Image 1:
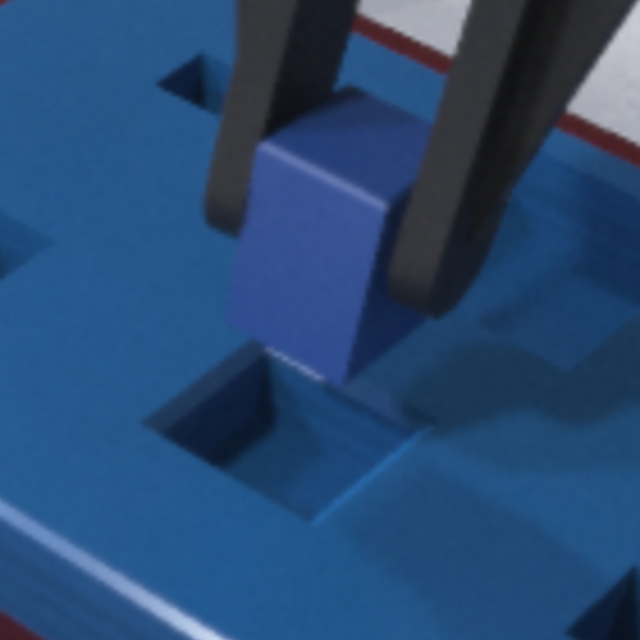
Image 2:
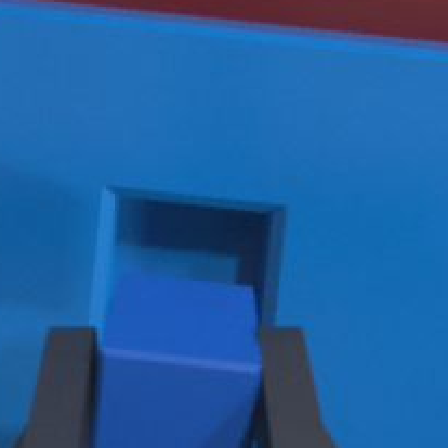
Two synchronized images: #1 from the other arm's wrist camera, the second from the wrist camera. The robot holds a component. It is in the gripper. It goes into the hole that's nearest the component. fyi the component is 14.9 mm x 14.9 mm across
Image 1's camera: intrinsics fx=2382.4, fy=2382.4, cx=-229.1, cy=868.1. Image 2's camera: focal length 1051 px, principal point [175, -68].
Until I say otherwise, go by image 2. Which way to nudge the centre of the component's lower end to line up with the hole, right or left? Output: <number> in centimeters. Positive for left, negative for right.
-0.01
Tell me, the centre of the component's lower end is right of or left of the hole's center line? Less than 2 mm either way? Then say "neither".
neither
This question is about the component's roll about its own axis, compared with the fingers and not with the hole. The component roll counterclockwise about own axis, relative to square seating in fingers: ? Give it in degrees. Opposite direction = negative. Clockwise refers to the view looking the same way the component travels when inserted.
-6
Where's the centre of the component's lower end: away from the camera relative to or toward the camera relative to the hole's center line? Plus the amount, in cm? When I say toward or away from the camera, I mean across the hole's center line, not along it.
away, 0.23 cm
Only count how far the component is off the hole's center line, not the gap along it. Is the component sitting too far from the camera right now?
Yes
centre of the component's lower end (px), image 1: [323, 325]
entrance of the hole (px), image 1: [290, 422]
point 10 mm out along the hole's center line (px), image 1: [307, 347]
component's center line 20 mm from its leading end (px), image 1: [362, 159]
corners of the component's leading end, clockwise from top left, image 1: [229, 326], [308, 266], [418, 324], [340, 387]
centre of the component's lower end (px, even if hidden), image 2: [179, 343]
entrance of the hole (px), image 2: [185, 287]
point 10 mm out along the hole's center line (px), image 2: [182, 317]
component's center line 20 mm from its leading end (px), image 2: [173, 429]
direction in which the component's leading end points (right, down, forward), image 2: [0.04, -0.01, 1.00]
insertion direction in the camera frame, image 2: [0.04, -0.01, 1.00]
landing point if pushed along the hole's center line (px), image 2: [183, 306]
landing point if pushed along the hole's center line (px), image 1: [303, 412]
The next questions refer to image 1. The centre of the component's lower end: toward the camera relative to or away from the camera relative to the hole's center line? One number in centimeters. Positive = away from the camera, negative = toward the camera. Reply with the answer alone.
0.20
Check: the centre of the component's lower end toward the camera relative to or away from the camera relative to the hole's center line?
away
